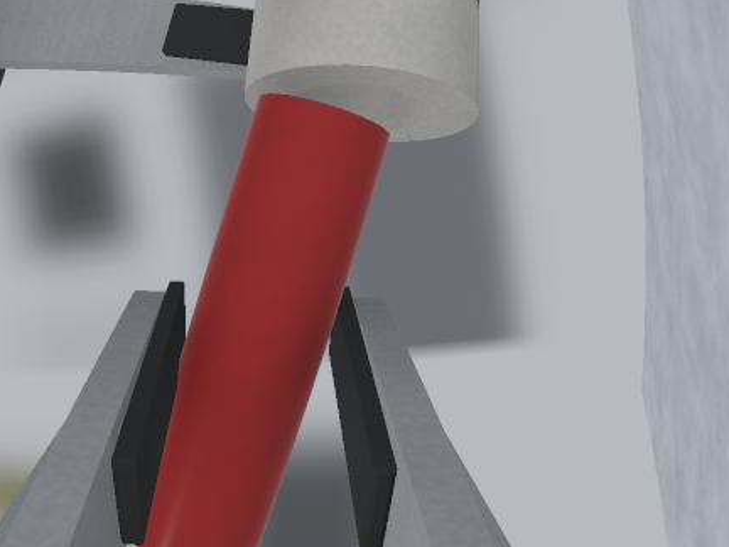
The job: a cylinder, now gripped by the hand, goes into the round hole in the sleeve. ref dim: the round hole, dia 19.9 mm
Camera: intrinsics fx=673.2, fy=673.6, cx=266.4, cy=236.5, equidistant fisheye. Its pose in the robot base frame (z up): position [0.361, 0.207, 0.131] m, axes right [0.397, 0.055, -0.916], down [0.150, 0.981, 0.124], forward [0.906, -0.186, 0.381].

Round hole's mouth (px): (361, 109)
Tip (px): (324, 116)
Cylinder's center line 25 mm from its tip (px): (268, 302)
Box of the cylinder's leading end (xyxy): [259, 93, 390, 138]
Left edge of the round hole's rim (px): (291, 103)
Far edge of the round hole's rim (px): (357, 129)
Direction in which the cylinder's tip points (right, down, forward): [0.29, -0.96, -0.02]
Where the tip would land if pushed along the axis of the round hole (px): (326, 88)

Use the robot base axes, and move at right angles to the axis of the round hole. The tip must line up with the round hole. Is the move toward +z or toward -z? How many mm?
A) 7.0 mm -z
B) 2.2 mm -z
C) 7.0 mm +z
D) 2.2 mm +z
B

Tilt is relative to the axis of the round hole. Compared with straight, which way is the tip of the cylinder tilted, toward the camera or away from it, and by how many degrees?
Toward the camera, 7°

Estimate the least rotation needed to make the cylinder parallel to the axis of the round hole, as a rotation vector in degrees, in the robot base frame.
[-14, 0, 3]

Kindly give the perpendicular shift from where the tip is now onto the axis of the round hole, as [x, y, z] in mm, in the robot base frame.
[8.7, 0.4, -2.2]

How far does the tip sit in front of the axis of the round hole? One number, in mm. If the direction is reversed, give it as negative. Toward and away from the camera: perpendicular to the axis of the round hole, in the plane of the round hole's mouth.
7.6
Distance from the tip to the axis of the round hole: 9.0 mm
